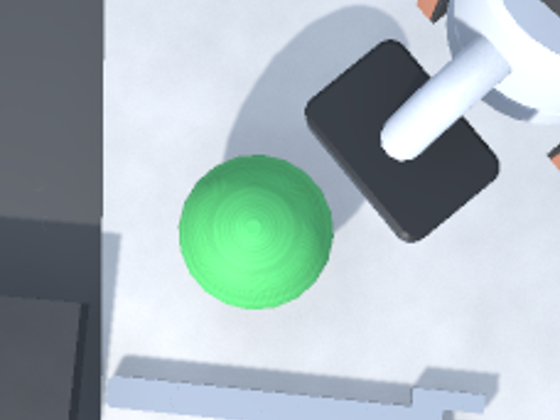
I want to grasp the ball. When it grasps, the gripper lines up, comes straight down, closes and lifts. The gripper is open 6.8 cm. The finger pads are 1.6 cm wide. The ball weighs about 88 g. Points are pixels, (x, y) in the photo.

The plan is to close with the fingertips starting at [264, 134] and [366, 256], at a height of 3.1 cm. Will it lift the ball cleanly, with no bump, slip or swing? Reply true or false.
false
